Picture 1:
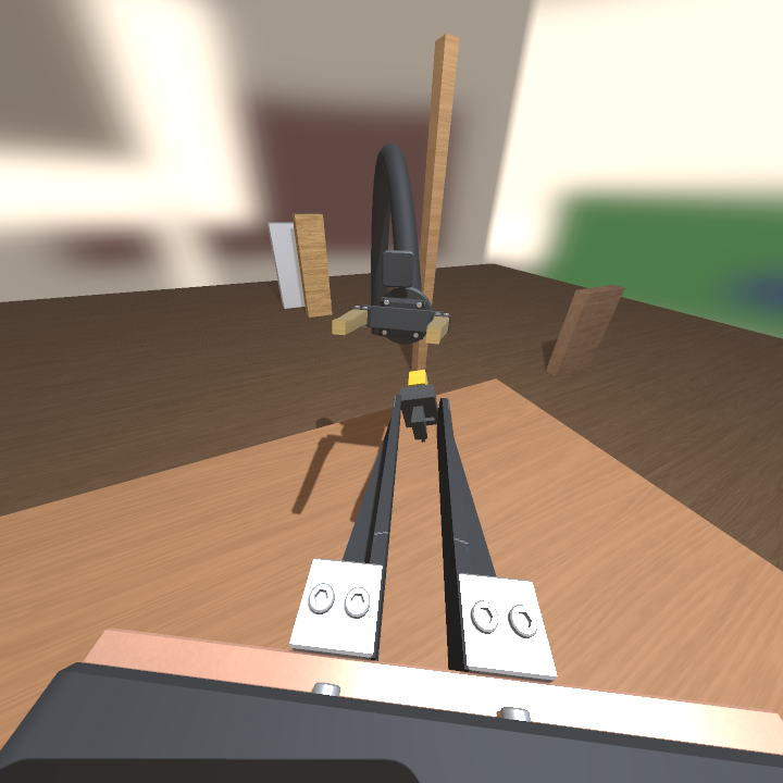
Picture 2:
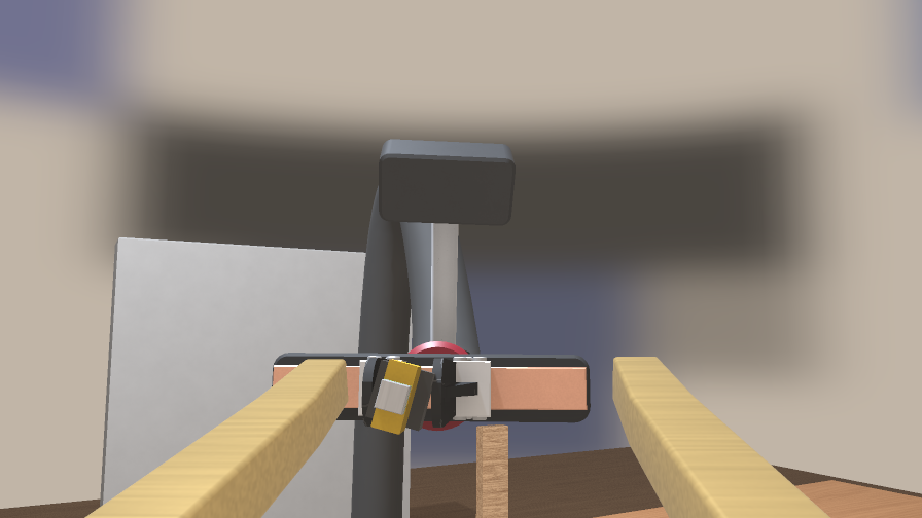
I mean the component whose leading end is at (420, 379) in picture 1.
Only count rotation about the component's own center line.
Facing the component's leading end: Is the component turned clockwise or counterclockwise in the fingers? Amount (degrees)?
Clockwise, 14 degrees
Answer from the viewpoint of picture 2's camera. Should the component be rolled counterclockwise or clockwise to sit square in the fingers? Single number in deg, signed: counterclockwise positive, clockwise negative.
14
